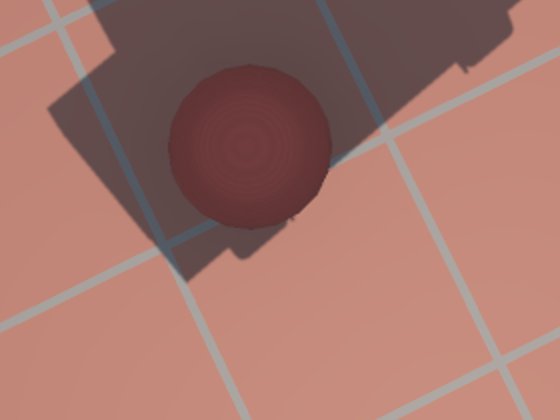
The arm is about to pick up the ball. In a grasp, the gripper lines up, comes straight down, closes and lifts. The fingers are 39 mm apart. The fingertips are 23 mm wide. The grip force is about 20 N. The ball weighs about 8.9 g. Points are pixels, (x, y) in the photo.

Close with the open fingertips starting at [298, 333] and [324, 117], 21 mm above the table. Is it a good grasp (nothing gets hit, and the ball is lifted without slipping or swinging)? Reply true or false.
false
